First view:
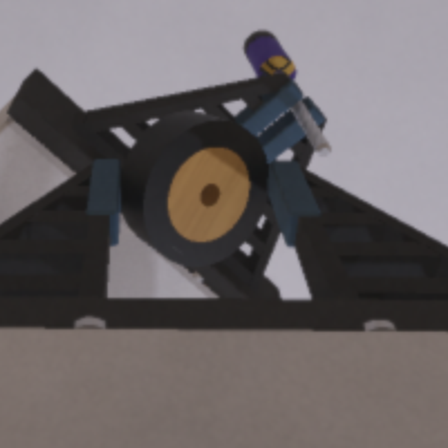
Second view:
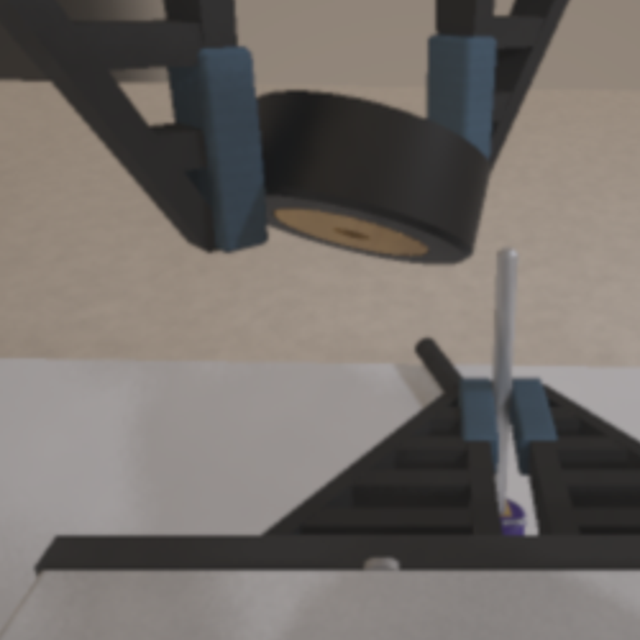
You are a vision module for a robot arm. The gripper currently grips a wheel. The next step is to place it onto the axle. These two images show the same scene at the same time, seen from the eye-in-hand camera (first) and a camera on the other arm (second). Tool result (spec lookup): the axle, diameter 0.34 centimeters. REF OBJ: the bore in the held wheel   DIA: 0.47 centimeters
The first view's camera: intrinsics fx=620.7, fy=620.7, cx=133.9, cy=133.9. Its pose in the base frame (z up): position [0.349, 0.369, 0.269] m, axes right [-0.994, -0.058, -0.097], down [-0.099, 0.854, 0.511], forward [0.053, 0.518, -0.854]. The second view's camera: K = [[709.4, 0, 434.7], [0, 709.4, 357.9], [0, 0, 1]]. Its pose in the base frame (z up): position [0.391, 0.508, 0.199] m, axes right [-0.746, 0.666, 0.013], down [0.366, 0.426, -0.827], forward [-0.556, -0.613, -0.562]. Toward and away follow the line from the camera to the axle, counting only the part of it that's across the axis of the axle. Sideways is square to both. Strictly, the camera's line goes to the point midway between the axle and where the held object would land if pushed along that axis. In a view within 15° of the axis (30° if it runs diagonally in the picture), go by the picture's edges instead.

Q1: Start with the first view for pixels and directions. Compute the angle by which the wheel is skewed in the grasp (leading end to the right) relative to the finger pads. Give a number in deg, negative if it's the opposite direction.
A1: -29
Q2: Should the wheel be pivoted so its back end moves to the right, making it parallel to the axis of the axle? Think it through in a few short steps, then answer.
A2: Leading end at x=180, y=179
10 mm back along its center line: x=207, y=193
If it were straight, that would be at x=183, y=204
The difference has a component of 26.1 px to the right
At about 5.16 px/mm, that's 26.1 / 5.16 = 5.1 mm
Its back end leans asin(5.1 / 10) = 31° that way, so its leading end points to the left
Answer: No
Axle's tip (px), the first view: x=324, y=151
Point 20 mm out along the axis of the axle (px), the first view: x=353, y=198
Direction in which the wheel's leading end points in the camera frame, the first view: [-0.47, -0.21, 0.86]
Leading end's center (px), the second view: x=351, y=234
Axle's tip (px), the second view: x=507, y=249
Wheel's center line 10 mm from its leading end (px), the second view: x=369, y=153
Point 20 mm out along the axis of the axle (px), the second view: x=513, y=114
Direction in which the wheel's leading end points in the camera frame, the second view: [-0.21, 0.98, -0.03]
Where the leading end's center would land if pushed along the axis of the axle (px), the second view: x=355, y=308
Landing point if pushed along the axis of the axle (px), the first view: x=177, y=159
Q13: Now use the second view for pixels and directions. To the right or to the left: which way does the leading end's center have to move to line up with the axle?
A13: Right
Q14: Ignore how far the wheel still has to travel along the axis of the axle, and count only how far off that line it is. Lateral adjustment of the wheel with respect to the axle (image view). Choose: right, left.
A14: Right
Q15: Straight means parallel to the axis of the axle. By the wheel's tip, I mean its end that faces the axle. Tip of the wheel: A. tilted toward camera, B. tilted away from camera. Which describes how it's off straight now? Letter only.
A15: A
